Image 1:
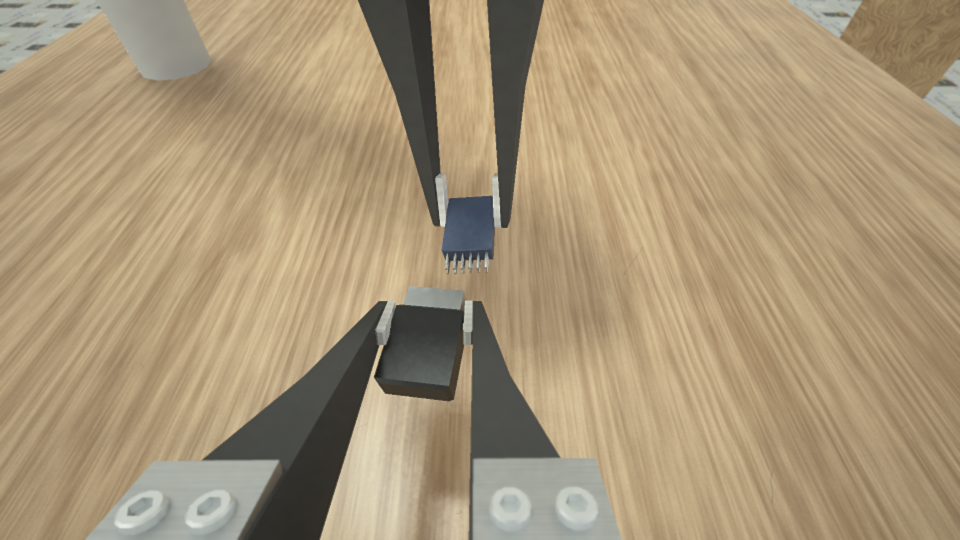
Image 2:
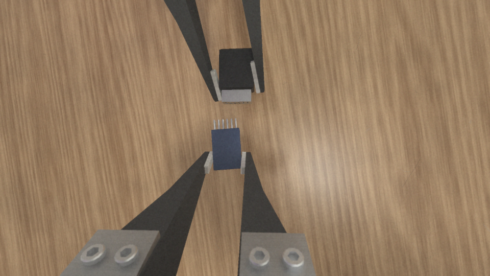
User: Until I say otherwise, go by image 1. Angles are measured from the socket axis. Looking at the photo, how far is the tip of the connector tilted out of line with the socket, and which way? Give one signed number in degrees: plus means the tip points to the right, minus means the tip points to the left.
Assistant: 6°

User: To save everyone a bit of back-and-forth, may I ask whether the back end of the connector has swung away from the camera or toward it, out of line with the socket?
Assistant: Toward

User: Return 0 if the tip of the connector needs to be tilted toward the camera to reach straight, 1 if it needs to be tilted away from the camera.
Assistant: 0

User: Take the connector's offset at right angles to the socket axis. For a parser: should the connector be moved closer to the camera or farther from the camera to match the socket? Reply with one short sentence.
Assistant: It should be moved farther from the camera.

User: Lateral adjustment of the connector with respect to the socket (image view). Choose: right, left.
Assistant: Left

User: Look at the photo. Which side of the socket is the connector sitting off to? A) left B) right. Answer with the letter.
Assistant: B
